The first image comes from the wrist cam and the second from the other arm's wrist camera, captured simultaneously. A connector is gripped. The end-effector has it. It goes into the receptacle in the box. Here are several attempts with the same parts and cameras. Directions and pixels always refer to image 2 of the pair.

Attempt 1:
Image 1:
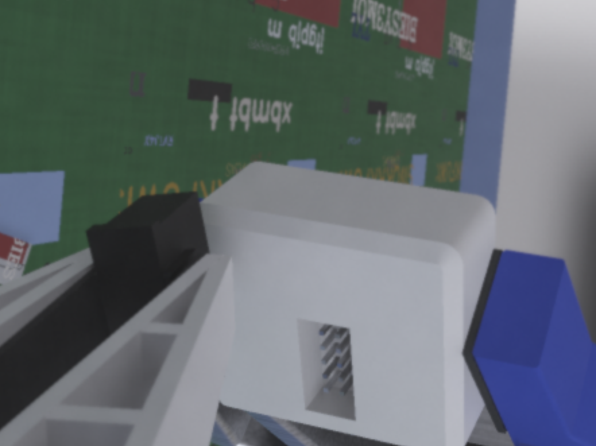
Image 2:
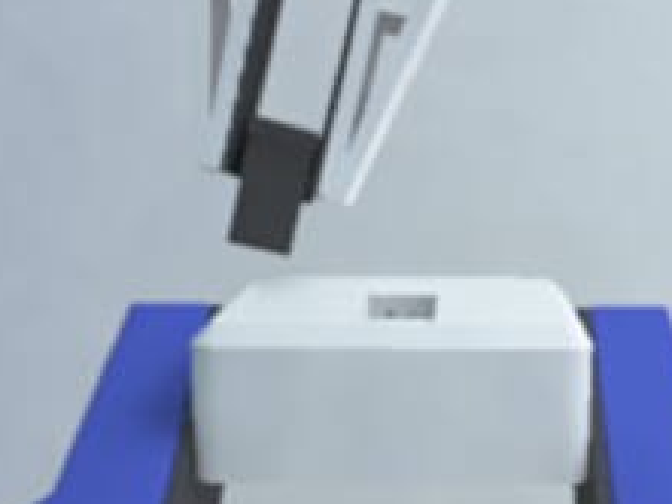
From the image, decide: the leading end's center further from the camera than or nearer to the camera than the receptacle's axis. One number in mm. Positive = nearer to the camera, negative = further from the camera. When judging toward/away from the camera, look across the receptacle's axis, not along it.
-21
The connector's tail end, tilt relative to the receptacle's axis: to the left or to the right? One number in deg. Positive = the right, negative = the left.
+14
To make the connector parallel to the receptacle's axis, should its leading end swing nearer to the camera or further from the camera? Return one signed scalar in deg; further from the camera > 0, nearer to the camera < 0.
+7
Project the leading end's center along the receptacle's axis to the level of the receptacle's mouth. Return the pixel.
(259, 278)

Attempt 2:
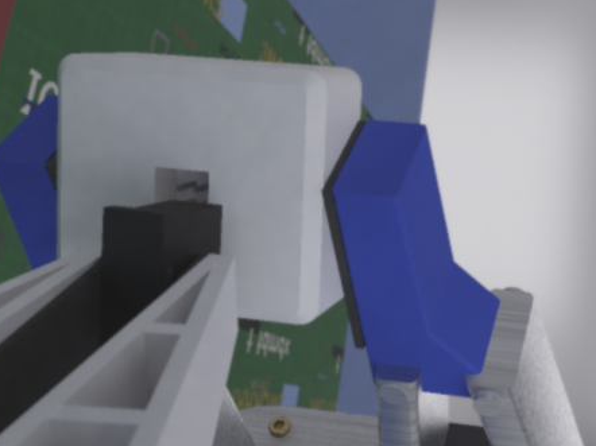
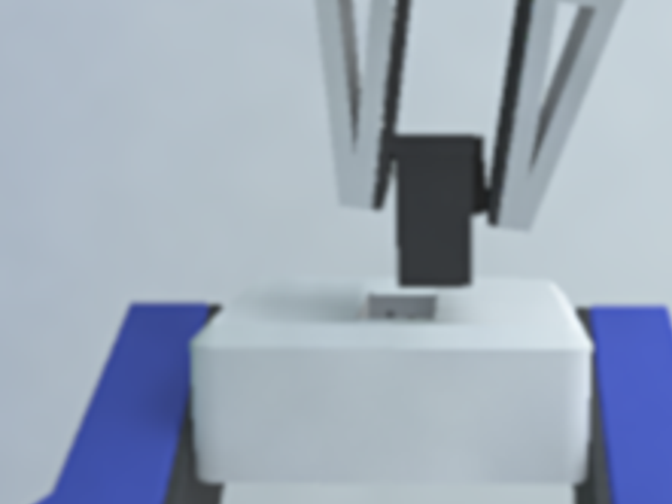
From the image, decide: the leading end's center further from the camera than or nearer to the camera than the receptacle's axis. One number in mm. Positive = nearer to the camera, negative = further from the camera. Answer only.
+4
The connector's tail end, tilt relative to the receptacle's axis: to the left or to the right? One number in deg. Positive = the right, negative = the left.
-1
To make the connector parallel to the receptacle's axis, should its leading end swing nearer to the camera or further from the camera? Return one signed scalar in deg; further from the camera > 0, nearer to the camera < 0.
+3
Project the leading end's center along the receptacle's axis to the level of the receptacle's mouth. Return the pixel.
(436, 311)

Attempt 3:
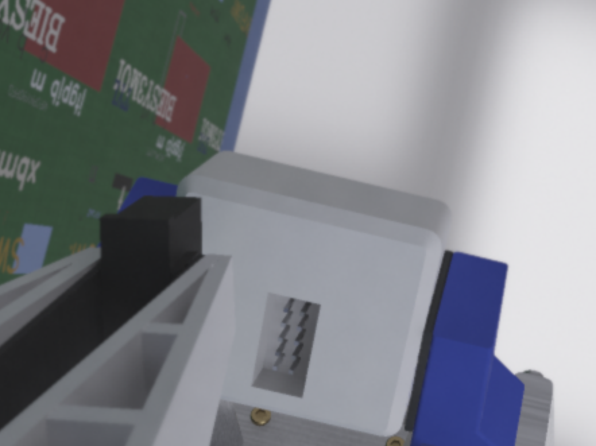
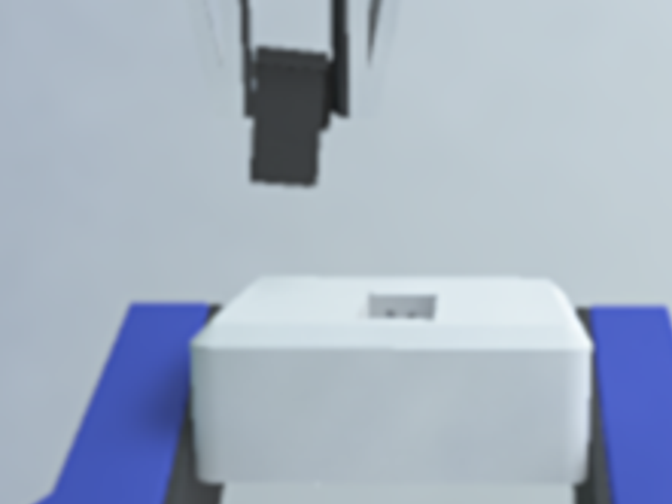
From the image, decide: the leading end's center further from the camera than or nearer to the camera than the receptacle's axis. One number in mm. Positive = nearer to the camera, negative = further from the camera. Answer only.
-18
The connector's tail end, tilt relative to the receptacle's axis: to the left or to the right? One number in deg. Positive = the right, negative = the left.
+4
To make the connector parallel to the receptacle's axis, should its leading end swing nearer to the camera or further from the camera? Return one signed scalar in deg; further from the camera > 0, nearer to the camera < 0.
+5
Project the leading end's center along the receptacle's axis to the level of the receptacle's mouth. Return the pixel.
(284, 281)

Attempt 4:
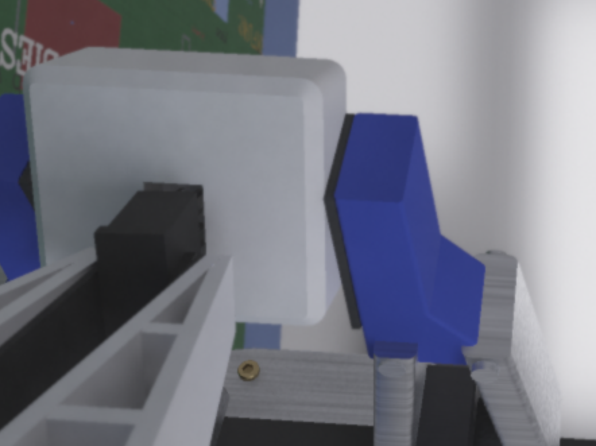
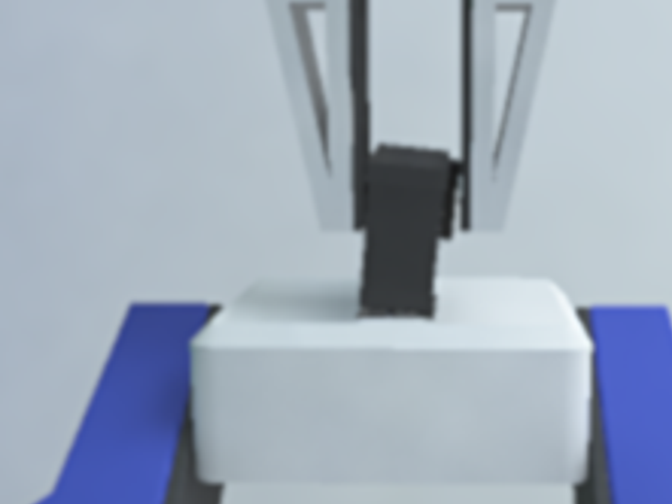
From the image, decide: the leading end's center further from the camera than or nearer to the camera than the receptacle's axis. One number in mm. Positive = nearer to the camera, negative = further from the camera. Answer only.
0
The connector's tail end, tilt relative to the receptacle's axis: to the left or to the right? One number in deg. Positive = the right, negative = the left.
+5
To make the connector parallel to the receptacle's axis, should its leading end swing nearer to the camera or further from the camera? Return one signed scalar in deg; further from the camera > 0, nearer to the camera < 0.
-4
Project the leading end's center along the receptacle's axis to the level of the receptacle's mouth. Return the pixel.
(398, 305)

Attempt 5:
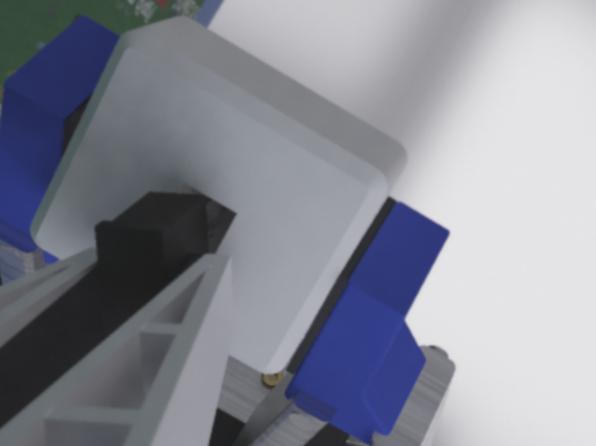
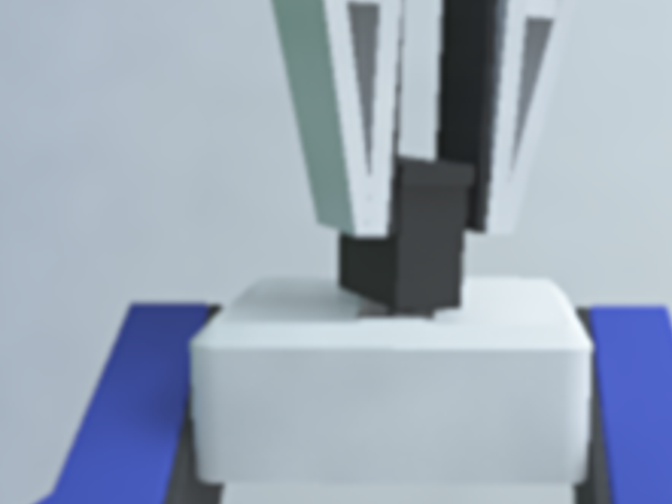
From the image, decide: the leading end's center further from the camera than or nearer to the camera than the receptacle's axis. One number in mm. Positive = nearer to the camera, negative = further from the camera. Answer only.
0
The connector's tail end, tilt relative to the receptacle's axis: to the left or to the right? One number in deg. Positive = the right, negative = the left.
+2
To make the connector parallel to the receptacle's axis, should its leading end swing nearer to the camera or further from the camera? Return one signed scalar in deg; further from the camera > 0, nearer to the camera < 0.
0
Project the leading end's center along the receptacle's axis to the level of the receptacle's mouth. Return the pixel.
(397, 305)
